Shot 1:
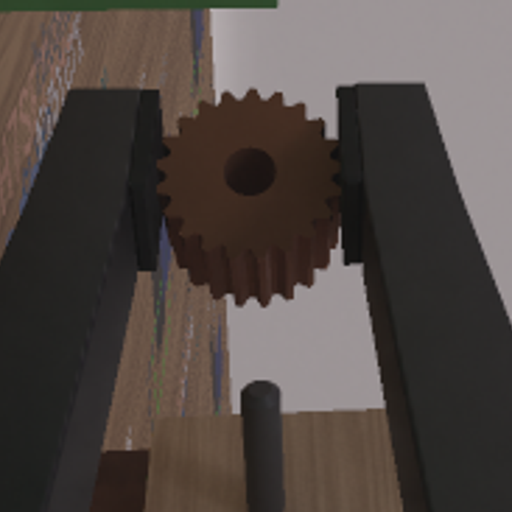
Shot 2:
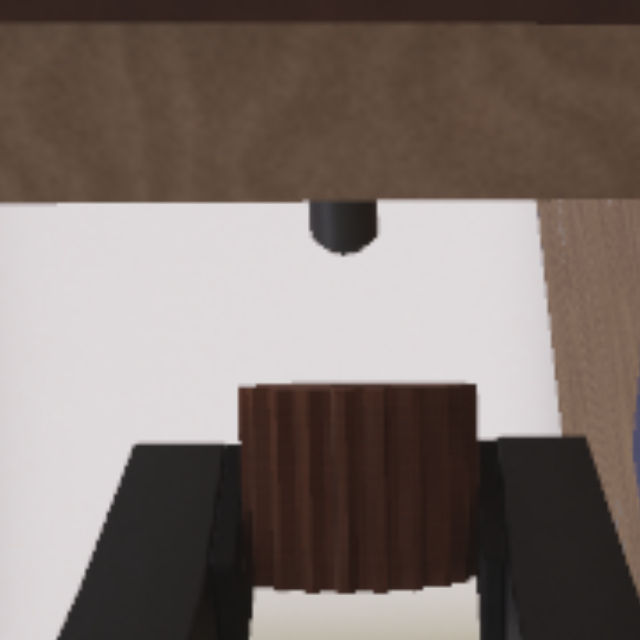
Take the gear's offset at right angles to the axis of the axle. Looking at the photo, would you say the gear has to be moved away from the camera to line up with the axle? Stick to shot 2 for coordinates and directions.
No
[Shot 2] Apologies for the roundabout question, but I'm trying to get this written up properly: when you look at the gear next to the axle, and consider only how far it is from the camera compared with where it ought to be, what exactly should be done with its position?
Move it closer to the camera
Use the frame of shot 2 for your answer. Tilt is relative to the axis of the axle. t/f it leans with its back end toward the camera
true
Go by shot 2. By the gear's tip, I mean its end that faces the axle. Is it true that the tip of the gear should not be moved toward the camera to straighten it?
No
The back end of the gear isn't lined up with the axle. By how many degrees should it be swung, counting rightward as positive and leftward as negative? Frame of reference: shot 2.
+2°
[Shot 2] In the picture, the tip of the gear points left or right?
right
